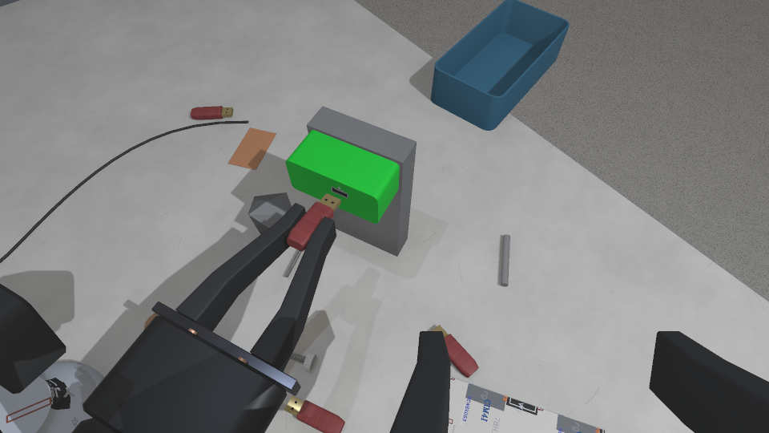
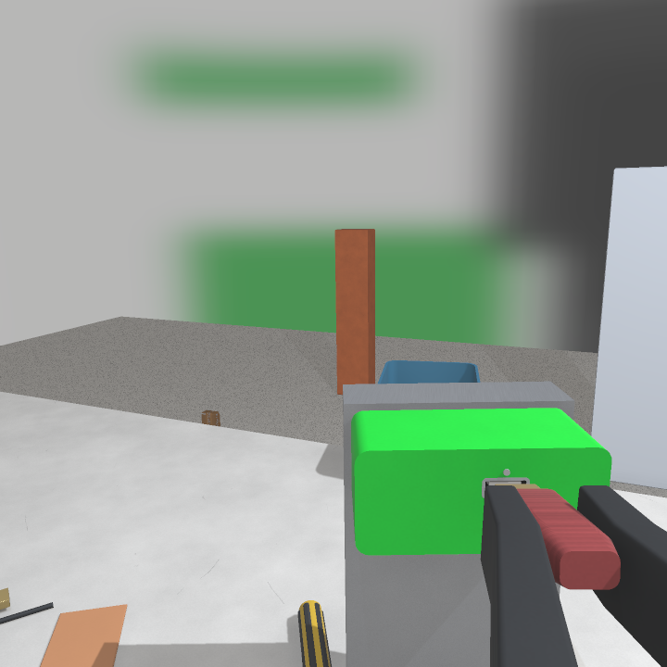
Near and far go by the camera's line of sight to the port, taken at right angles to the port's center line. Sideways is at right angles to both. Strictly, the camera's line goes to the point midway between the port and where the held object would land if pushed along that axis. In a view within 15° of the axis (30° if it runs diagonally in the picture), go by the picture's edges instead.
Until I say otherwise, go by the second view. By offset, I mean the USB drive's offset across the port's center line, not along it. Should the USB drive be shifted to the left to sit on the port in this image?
Yes
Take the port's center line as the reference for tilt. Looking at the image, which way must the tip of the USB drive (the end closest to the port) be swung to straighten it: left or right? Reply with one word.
right
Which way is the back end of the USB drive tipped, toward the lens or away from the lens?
Toward the lens
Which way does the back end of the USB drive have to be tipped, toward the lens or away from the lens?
Away from the lens
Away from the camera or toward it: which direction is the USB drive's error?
Toward the camera.
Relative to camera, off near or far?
Near
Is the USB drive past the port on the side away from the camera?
No
